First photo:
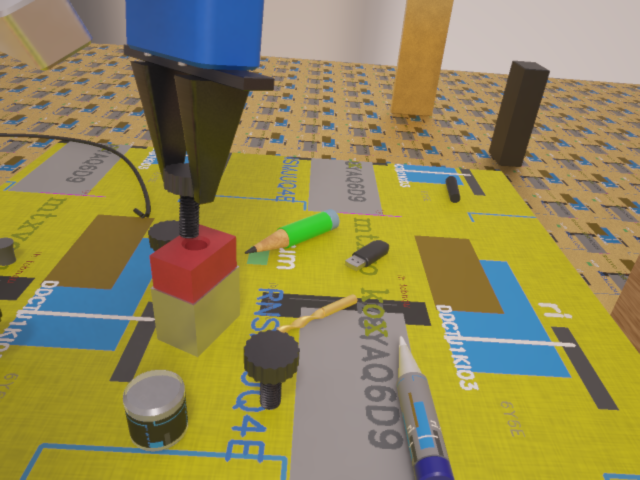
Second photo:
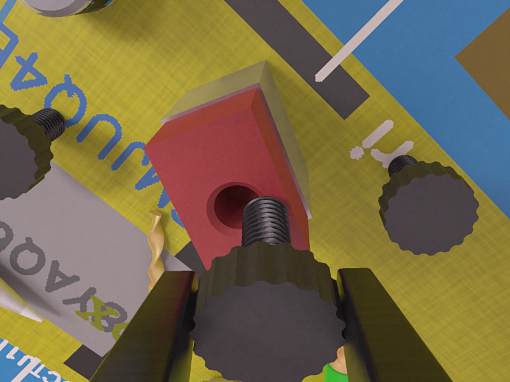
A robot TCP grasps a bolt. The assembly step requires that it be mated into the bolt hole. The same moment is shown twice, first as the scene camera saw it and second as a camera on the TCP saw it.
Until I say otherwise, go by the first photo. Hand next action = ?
Swing the bolt's rear end 5° left and 7° toward the camera, pivoting on its tip. Move the bolt 4 mm right and 6 mm toward the camera. Then guide it straight in.
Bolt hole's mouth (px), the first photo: (196, 242)
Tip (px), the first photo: (188, 234)
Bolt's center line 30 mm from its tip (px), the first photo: (189, 187)
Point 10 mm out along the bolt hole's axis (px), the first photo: (195, 228)
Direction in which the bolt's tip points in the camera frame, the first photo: [-0.13, 0.91, 0.40]
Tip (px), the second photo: (265, 214)
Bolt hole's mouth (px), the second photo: (237, 210)
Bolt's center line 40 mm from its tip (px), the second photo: (267, 338)
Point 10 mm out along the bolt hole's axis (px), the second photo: (233, 229)
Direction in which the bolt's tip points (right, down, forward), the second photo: [0.00, -0.53, 0.85]
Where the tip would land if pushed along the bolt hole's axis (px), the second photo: (266, 210)
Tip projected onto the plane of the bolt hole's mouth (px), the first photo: (189, 237)

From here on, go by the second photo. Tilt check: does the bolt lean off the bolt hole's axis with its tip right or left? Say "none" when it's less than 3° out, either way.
Left

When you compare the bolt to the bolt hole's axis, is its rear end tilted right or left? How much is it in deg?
Right, 5°
